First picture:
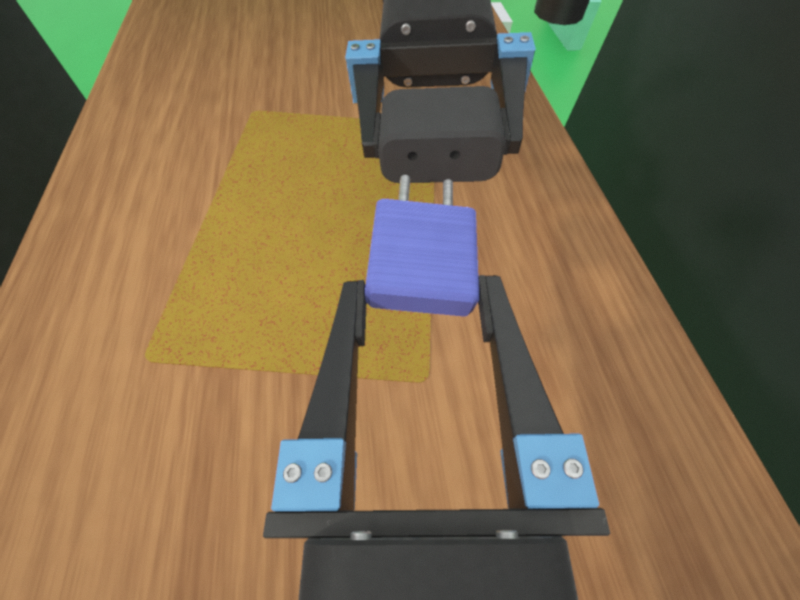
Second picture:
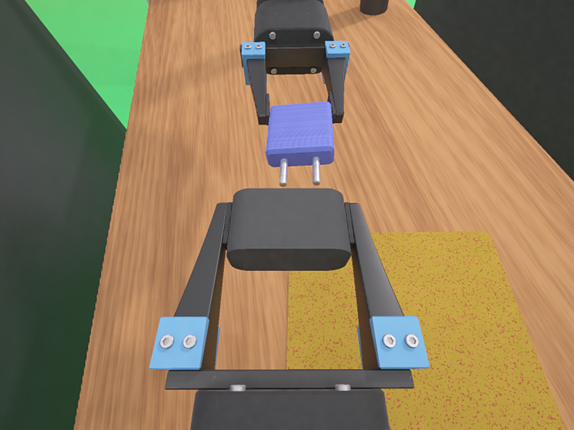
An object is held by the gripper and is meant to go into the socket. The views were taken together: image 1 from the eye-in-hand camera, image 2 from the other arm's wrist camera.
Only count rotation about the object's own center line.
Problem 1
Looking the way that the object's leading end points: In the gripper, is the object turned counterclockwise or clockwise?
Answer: clockwise
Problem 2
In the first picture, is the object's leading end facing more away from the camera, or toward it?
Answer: away
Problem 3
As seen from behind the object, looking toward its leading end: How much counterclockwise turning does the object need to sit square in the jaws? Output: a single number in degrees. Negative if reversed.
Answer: 7
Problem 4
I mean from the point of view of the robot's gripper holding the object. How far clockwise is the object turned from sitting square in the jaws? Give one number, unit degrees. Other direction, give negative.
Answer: 7
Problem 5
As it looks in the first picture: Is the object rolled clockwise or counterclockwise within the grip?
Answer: clockwise
